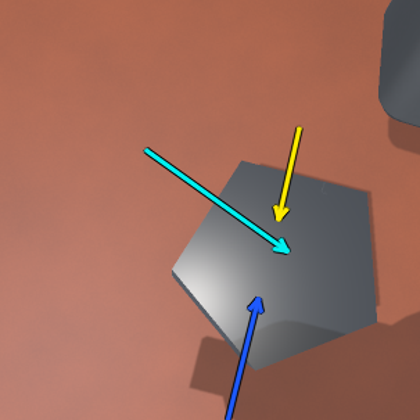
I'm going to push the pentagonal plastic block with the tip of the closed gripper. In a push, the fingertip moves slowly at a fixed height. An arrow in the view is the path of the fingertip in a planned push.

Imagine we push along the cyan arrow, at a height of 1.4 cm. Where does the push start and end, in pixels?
From (146, 150) to (286, 250)

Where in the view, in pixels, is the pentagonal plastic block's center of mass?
(272, 266)

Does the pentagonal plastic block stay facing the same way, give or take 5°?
No.
